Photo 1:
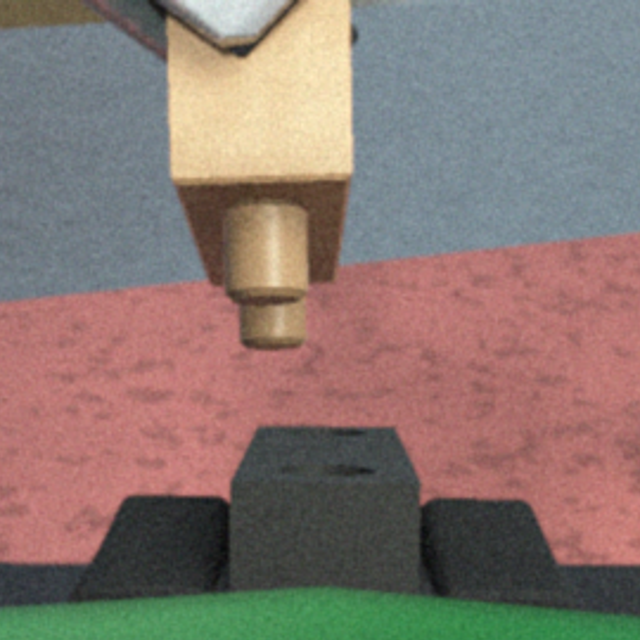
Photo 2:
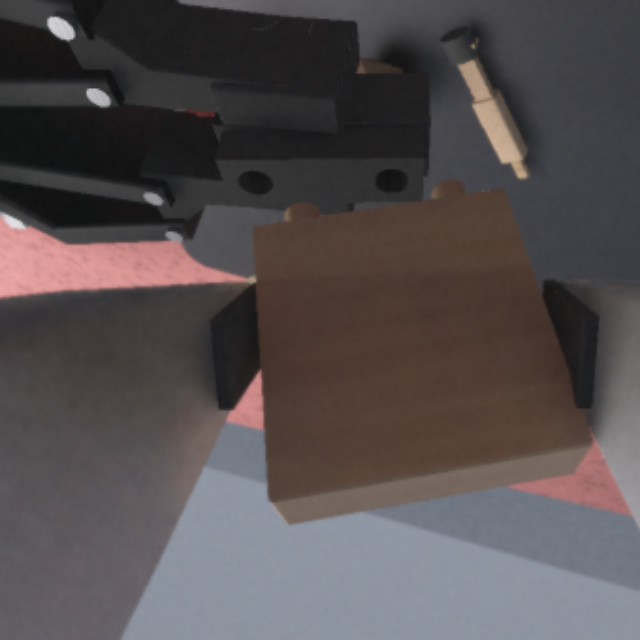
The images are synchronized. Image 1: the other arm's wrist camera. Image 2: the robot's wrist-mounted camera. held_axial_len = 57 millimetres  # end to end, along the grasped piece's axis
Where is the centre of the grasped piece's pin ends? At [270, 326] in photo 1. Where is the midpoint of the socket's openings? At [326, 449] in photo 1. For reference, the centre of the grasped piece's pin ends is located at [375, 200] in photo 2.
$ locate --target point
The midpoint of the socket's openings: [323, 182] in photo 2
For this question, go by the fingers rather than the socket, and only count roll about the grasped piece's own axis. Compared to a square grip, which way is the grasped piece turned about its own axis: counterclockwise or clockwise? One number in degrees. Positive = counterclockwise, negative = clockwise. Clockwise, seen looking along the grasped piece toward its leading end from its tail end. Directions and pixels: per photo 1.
1.3

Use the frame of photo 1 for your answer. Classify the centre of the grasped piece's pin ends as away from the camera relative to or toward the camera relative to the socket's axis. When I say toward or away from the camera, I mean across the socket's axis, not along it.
Away

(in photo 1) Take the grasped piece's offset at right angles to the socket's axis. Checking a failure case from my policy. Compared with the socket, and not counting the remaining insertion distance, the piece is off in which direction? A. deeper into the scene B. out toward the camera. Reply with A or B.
A

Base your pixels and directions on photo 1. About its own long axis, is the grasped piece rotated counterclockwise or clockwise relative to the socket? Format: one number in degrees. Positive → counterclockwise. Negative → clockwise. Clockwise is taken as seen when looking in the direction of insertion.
1.1

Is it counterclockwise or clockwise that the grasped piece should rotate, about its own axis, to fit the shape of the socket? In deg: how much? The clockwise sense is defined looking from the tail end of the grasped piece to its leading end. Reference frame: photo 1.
1.1 deg clockwise

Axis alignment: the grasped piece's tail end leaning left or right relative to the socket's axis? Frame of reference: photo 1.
Left

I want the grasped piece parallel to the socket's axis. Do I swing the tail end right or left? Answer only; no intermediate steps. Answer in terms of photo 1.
Right

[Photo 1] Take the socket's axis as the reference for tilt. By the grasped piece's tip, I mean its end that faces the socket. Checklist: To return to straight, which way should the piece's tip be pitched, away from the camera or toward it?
The tip should be pitched 9.6° away from the camera.

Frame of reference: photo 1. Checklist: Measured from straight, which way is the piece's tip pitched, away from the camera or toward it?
The tip is pitched 9.6° toward the camera.
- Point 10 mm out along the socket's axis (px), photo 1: [328, 328]
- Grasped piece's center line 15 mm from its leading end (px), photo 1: [266, 157]
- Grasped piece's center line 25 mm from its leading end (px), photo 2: [396, 306]
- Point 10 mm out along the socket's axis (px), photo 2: [320, 219]
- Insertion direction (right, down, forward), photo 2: [0.00, -0.87, 0.49]
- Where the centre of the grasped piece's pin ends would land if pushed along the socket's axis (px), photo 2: [376, 163]
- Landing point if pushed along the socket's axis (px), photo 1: [269, 435]
